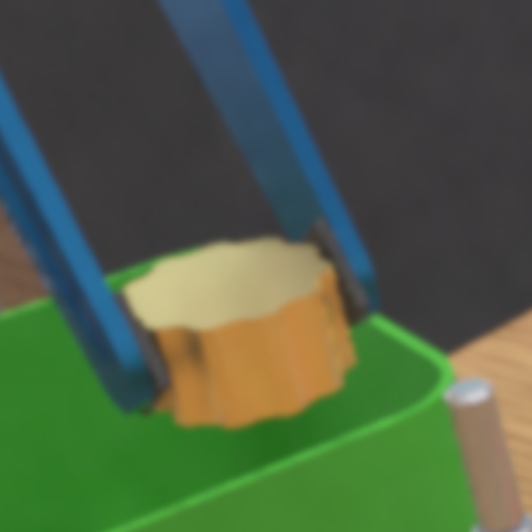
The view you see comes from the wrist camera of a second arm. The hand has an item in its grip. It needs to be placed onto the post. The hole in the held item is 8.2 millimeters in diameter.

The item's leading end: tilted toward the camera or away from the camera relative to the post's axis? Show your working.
If it were straight, the item would be seen about 68° from end-on
It's seen about 65° from end-on
Its top leans 68 - 65 = 3° toward the camera, so its leading end points away from the camera
So: Away
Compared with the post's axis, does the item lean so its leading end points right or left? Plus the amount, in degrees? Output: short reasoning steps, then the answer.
Leading end at (254, 377)
10 mm back along its center line: (236, 319)
If it were straight, that would be at (234, 318)
The difference has a component of 1.9 px right
At about 6.76 px/mm, that's 1.9 / 6.76 = 0.3 mm
Its top leans asin(0.3 / 10) = 2° that way, so its leading end points left
So: Left, 2°
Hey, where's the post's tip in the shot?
(467, 386)
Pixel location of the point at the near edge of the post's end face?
(470, 393)
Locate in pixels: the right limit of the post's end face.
(485, 382)
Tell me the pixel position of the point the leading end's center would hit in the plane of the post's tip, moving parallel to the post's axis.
(268, 419)
